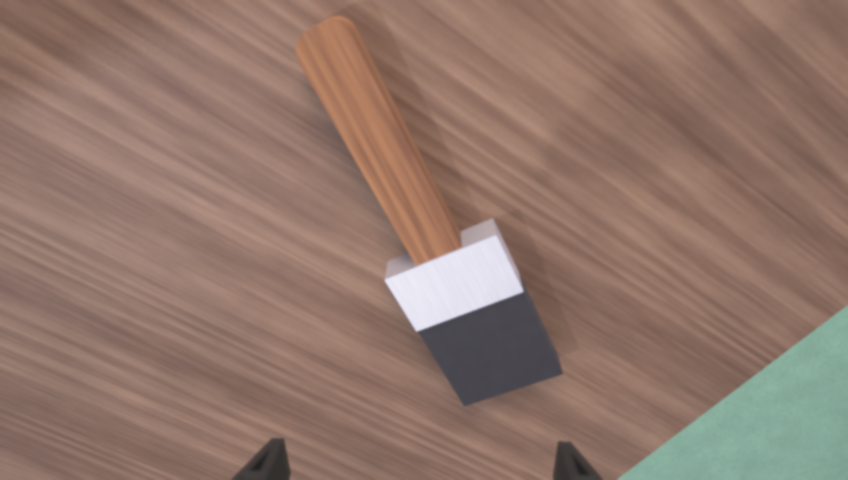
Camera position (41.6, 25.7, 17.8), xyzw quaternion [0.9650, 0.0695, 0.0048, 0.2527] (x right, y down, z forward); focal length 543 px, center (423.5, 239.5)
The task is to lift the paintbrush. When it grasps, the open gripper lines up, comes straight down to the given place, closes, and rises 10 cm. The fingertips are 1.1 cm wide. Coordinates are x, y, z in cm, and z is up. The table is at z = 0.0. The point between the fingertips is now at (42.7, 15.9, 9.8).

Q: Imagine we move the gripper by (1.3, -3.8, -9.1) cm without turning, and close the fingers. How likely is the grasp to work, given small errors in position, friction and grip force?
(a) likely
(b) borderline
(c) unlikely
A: c

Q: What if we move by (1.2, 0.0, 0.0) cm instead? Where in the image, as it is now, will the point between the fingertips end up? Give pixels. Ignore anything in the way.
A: (473, 463)
